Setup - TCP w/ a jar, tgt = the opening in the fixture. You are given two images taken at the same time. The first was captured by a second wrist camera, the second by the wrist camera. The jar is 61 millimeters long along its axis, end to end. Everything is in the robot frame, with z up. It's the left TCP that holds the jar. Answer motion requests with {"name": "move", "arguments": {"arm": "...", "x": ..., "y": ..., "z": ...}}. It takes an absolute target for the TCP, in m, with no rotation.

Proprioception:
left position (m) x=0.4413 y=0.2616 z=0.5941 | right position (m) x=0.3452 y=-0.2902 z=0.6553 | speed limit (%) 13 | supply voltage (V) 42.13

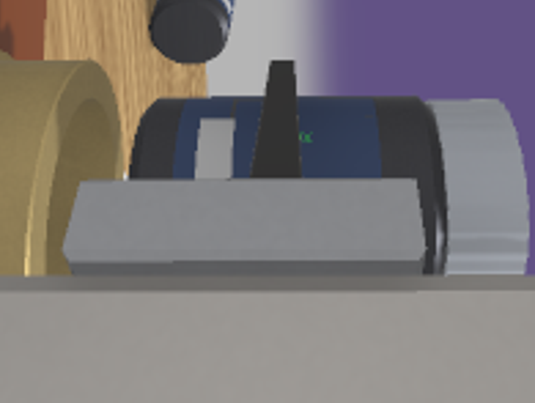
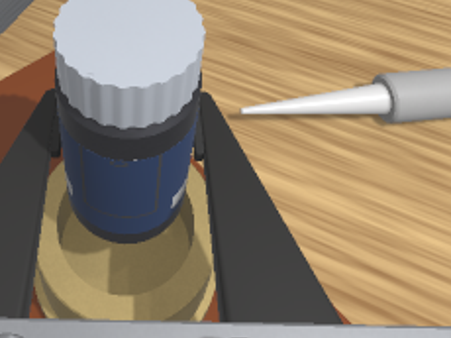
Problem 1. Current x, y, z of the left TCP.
x=0.4413 y=0.2616 z=0.5941

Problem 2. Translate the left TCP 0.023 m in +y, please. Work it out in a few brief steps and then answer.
Now at x=0.4413 y=0.2616 z=0.5941
Move by x=0.0000 y=0.0230 z=0.0000
x: 0.4413 + 0.0000 = 0.4413
y: 0.2616 + 0.0230 = 0.2846
z: 0.5941 + 0.0000 = 0.5941
Answer: {"name": "move", "arguments": {"arm": "left", "x": 0.4413, "y": 0.2846, "z": 0.5941}}
